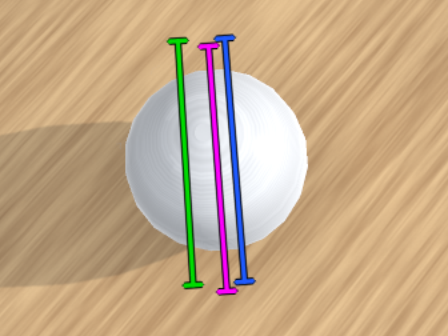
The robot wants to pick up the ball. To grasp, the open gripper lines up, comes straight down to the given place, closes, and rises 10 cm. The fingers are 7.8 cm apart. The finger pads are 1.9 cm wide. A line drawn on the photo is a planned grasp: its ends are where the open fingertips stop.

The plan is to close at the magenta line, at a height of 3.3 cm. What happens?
It's held firmly, and lifts cleanly.
